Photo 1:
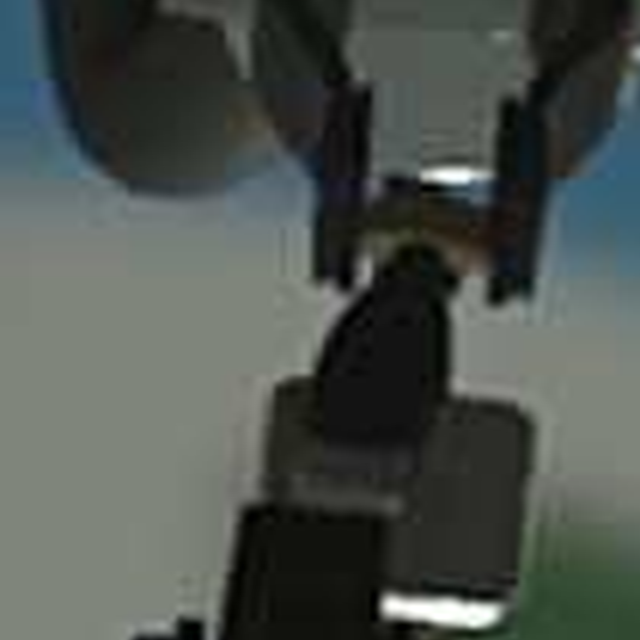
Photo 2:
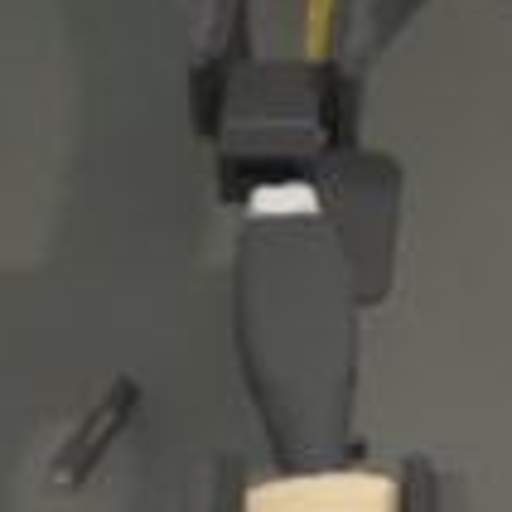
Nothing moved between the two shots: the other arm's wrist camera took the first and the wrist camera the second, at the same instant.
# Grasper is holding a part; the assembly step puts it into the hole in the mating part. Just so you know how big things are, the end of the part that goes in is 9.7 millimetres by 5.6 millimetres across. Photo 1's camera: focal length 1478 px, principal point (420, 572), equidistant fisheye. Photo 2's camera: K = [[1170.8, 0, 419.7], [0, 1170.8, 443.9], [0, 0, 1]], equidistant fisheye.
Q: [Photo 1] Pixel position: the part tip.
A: (343, 507)
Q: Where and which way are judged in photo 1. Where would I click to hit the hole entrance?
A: (314, 542)
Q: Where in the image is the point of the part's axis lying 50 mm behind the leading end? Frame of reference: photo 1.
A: (426, 233)
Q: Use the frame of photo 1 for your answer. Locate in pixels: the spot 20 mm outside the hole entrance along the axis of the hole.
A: (332, 405)
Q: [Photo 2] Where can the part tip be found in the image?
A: (282, 204)
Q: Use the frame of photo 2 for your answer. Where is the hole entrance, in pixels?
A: (267, 180)
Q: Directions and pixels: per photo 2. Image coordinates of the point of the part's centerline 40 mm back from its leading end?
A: (312, 452)
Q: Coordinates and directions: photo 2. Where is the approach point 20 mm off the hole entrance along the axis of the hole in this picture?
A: (258, 284)
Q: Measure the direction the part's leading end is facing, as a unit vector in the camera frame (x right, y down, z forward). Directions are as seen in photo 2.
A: [-0.16, -0.77, 0.62]
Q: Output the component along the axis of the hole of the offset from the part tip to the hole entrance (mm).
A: 5.6 mm
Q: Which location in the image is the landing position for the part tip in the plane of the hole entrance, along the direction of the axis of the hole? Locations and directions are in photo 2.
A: (284, 177)
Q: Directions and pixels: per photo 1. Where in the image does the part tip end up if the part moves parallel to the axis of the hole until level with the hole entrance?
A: (338, 549)
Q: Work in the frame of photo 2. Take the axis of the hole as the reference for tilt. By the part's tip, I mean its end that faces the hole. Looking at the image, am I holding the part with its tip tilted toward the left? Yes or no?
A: Yes
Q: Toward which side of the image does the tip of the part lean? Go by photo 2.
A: Left
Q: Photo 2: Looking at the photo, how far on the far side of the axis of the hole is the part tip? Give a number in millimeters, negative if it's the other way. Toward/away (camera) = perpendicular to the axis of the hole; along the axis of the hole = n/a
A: -0.7
